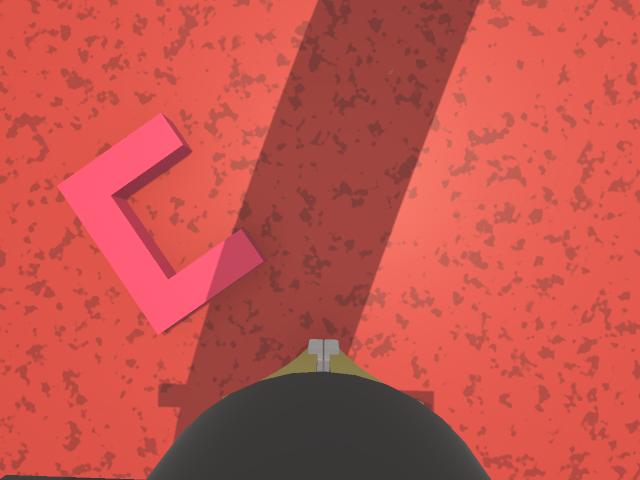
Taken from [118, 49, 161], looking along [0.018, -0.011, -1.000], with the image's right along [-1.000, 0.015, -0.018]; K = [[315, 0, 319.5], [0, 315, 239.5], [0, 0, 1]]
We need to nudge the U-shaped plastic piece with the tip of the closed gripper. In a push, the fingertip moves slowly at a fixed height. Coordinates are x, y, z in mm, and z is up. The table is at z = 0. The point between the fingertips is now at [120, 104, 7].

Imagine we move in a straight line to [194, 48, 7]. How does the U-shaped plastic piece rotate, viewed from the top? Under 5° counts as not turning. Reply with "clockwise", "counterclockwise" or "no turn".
no turn

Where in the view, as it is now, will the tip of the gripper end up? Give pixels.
[173, 243]

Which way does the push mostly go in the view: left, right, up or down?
left

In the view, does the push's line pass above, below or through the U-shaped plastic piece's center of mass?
Through it

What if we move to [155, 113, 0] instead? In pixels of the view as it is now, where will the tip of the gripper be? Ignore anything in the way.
[255, 368]

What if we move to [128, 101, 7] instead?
[307, 350]

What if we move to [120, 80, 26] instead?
[322, 316]

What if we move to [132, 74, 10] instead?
[297, 295]
